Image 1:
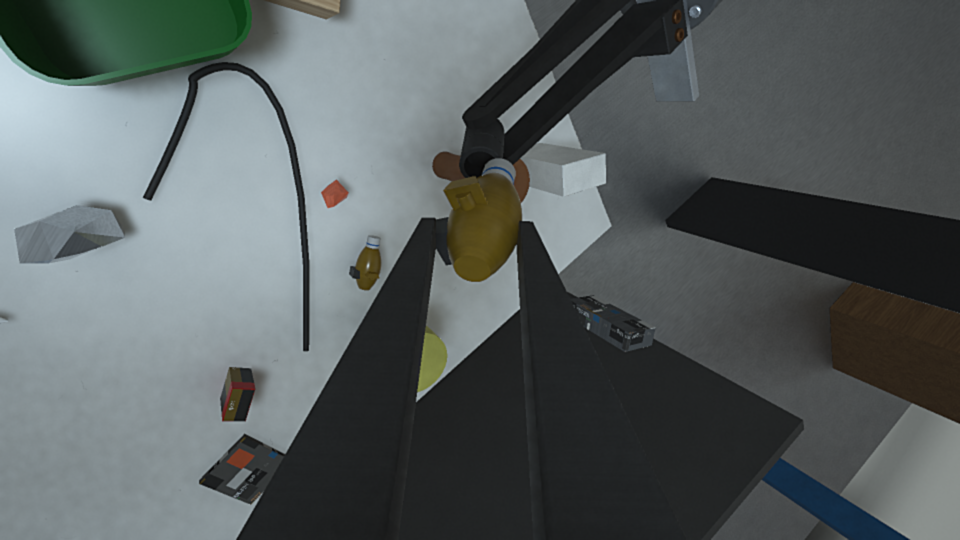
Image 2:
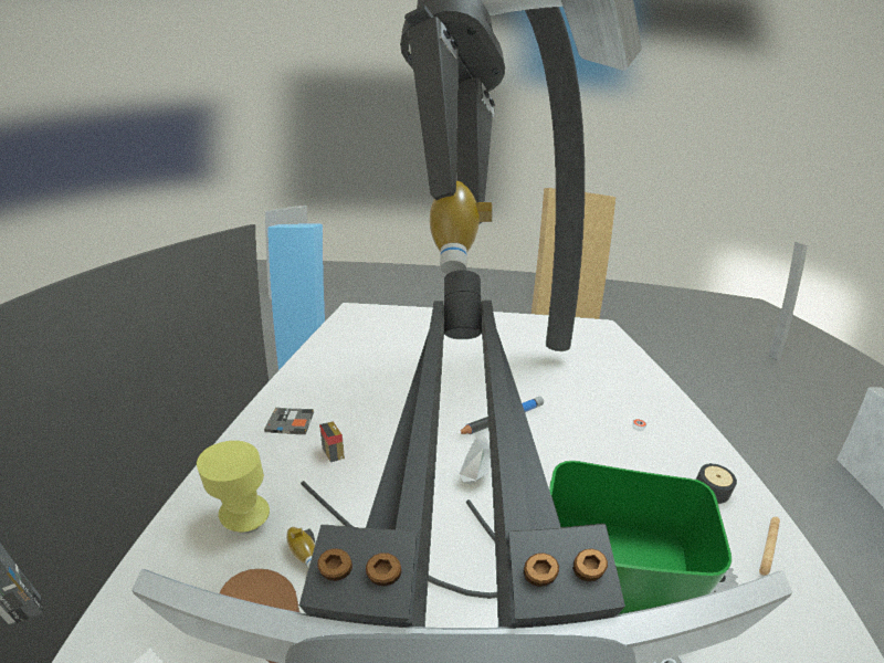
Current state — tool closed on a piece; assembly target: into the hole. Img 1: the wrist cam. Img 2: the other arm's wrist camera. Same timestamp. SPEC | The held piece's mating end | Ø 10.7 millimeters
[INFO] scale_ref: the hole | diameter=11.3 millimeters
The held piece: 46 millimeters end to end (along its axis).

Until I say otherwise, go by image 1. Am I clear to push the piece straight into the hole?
Not yet. Tilt the piece's back end 6.9° right and 2.7° to the near side, pivoting on its leading end. Move the piece 0.66 cm left. Then slide it straight in.
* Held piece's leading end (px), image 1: (499, 171)
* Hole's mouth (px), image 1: (480, 166)
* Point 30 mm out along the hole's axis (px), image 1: (473, 221)
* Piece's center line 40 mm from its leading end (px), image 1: (476, 253)
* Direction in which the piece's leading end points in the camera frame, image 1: [0.19, -0.71, 0.68]
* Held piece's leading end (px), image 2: (453, 268)
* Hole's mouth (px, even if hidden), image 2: (462, 278)
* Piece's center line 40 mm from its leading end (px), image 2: (454, 197)
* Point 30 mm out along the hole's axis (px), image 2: (461, 217)
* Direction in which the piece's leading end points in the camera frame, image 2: [-0.03, 0.89, -0.46]
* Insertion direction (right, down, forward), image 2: [-0.01, 0.94, -0.34]
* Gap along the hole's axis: 0.14 cm
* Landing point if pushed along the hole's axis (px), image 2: (453, 271)
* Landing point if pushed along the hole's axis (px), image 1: (500, 169)

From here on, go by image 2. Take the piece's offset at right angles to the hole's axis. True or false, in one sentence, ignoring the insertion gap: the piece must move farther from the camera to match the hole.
True, it must move farther from the camera.

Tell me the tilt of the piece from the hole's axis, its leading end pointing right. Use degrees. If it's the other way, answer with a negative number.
-1.0
